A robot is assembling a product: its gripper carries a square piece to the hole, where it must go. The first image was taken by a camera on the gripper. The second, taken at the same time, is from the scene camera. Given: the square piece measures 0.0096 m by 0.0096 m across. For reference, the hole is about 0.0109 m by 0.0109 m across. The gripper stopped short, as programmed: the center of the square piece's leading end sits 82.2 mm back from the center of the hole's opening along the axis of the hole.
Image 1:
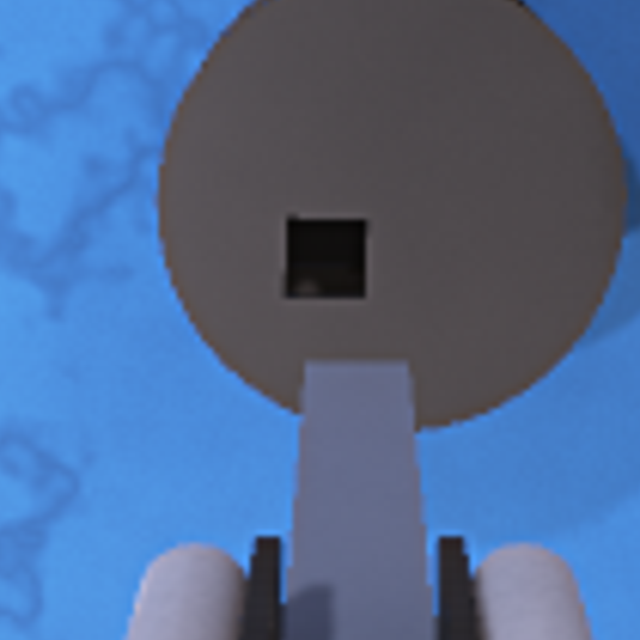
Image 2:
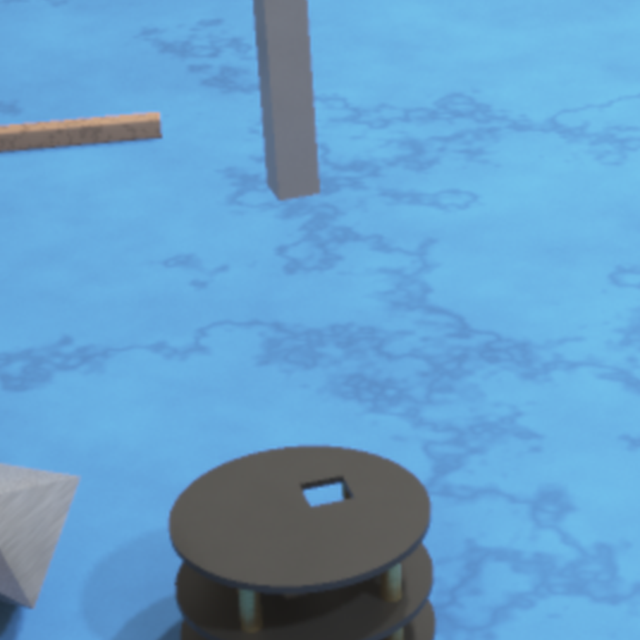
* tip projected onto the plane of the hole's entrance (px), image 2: [314, 501]
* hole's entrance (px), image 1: [325, 259]
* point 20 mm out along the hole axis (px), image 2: [322, 419]
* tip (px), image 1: [357, 413]
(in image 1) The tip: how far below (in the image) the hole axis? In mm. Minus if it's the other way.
-3.5
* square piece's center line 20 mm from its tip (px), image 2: [287, 106]
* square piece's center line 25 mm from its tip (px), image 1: [357, 506]
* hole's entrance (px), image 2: [326, 490]
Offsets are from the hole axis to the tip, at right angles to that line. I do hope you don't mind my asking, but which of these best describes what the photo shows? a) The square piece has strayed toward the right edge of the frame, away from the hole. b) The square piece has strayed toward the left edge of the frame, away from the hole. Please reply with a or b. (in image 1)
a
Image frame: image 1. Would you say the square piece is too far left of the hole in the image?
No
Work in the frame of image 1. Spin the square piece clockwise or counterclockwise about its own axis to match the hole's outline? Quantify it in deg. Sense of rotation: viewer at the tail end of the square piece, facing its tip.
2.1 degrees clockwise
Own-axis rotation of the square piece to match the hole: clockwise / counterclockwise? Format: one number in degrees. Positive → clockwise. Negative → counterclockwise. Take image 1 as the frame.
2.1
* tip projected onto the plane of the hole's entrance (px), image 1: [357, 233]
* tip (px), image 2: [293, 189]
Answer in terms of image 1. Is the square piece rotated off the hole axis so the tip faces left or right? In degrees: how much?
0.1 degrees left
